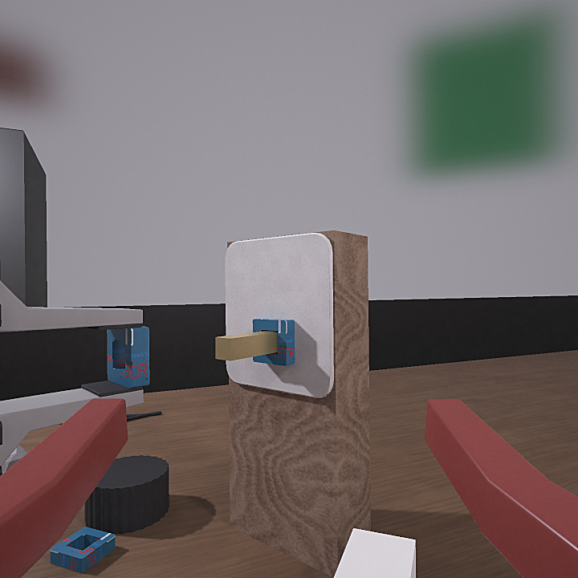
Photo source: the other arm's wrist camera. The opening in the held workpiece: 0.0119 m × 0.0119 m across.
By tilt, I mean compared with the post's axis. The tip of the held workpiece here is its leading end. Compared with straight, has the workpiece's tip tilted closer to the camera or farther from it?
Closer to the camera.

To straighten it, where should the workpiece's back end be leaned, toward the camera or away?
It should be leaned toward the camera.

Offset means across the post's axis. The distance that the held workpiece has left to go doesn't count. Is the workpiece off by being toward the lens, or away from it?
Away from the lens, 11.0 mm.

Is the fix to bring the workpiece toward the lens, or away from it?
Toward the lens, 11.0 mm.

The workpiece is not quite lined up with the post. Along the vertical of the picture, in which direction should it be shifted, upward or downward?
Downward
